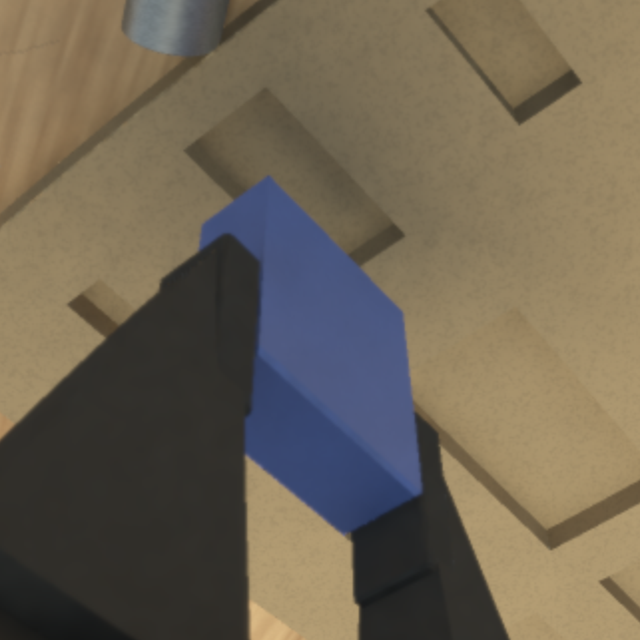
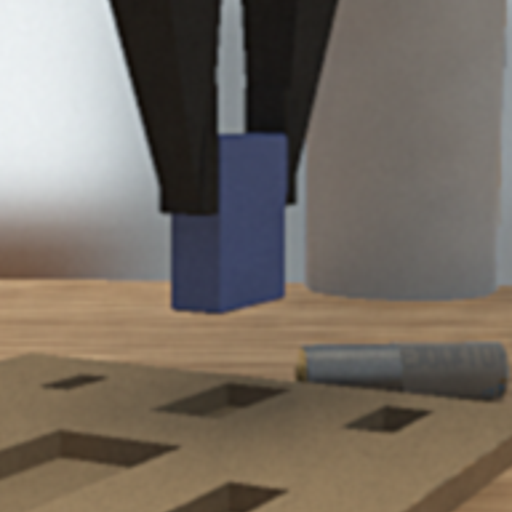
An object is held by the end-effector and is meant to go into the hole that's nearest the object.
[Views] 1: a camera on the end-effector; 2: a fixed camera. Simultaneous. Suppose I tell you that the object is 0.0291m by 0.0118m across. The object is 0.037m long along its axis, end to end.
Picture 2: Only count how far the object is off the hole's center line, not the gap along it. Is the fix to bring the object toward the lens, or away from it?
Away from the lens, 1 mm.

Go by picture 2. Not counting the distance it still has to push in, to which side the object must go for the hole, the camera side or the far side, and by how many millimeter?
To the far side, 1 mm.

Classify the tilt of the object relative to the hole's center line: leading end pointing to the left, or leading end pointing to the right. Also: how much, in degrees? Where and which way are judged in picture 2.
0°

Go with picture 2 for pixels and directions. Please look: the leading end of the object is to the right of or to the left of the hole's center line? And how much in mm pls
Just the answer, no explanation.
Right, 1 mm

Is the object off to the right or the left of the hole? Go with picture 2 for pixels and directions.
It's off to the right.

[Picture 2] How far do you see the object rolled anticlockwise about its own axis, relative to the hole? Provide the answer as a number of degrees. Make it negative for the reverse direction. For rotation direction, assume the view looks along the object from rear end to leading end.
0

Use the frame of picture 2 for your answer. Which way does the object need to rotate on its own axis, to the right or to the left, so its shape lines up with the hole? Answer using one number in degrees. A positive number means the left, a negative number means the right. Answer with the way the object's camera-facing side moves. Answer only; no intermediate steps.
0
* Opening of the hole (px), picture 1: (297, 193)
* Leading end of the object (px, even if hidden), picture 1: (305, 266)
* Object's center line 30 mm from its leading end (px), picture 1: (304, 412)
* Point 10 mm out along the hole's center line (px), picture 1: (296, 229)
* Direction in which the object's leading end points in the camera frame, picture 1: [0.00, -0.61, 0.79]
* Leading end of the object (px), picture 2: (229, 305)
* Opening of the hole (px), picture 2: (223, 399)
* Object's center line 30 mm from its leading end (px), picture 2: (230, 165)
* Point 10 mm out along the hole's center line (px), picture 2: (223, 354)
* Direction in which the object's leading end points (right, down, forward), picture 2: [-0.02, 0.99, 0.16]
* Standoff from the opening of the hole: 21 mm
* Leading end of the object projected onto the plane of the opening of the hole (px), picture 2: (229, 400)
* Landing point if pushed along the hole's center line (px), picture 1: (305, 188)

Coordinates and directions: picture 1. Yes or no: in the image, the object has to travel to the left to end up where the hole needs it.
Yes

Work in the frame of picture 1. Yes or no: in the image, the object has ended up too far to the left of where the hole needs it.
No

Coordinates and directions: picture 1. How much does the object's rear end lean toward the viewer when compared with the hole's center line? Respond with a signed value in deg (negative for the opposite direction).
0
